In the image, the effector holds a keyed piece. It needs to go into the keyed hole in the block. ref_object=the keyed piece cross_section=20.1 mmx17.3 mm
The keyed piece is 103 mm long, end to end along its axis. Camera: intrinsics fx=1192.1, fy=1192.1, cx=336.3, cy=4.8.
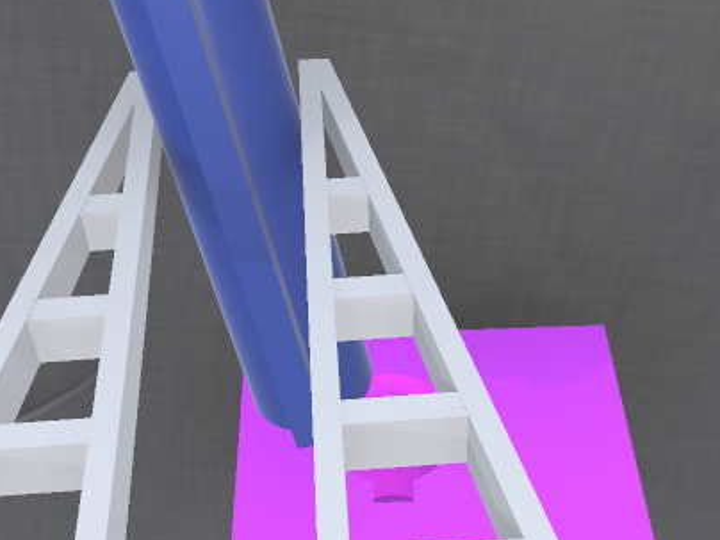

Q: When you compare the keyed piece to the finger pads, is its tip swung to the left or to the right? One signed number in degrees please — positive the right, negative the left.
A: 10
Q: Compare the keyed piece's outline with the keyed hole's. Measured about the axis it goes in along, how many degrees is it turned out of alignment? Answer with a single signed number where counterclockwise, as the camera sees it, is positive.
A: +3 degrees
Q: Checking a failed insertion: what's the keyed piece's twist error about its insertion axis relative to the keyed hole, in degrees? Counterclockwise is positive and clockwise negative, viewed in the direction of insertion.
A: 3°
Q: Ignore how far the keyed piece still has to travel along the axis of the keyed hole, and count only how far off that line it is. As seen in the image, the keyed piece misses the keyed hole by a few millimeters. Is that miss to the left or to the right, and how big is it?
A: To the left, 10.7 mm
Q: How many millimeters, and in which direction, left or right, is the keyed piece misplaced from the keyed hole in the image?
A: 10.7 mm, left
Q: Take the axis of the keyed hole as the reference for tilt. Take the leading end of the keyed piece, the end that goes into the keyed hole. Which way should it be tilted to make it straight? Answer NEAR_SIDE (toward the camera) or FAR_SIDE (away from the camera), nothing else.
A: FAR_SIDE
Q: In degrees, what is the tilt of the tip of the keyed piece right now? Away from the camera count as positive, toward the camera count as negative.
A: -7°
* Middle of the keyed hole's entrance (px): x=390, y=426
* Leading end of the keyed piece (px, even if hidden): x=313, y=384
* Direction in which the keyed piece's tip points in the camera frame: [0.22, 0.85, 0.47]
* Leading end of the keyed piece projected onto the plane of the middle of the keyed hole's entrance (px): x=317, y=430
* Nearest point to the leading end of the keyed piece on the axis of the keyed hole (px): x=389, y=379
